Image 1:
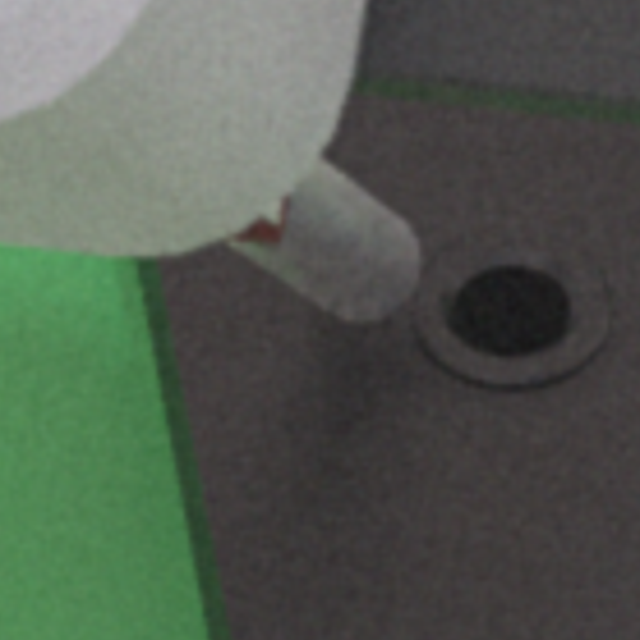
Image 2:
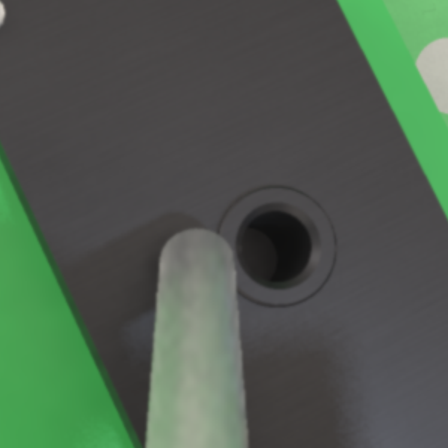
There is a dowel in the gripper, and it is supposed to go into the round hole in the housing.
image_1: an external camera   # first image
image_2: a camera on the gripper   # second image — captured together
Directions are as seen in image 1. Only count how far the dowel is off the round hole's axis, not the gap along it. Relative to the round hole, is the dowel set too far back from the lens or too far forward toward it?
Too far back from the lens, 0.7 mm.
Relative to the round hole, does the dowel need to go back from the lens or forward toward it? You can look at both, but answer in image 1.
Forward toward the lens, 0.7 mm.
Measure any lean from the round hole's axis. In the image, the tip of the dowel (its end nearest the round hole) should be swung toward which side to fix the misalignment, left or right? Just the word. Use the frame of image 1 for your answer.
left
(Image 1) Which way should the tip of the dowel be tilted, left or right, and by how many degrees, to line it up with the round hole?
Left, 15 degrees
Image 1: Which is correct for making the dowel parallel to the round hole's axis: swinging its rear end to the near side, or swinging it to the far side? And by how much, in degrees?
Far side, 28°
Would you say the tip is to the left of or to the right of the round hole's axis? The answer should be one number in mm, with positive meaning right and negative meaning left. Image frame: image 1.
-12.4
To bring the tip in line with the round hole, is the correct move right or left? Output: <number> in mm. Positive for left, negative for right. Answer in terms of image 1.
-12.4
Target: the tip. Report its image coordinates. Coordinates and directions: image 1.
(364, 264)
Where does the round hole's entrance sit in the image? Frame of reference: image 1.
(511, 302)
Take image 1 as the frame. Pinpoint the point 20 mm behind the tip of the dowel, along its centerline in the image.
(295, 215)
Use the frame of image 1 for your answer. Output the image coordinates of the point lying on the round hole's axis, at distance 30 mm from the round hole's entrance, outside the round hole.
(513, 66)
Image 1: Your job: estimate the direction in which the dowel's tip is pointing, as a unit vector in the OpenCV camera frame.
[0.25, 0.15, 0.96]
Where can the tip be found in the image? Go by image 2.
(197, 262)
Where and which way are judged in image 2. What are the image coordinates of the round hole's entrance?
(278, 245)
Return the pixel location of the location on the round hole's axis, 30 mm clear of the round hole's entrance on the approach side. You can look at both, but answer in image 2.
(337, 221)
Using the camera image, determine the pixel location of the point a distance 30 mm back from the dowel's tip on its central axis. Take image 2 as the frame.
(197, 386)
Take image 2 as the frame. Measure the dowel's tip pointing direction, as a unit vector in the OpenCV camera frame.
[0.00, -0.34, 0.94]
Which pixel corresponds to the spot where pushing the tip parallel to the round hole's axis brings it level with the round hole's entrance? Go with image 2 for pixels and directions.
(192, 264)
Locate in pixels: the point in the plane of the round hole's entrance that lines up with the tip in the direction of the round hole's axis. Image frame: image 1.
(365, 297)
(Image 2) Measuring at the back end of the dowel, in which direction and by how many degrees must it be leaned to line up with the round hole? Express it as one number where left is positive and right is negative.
-7°
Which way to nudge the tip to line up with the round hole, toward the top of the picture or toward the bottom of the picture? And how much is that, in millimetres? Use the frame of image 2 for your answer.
Up, 2.8 mm
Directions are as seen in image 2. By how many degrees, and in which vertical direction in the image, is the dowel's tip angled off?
30° up
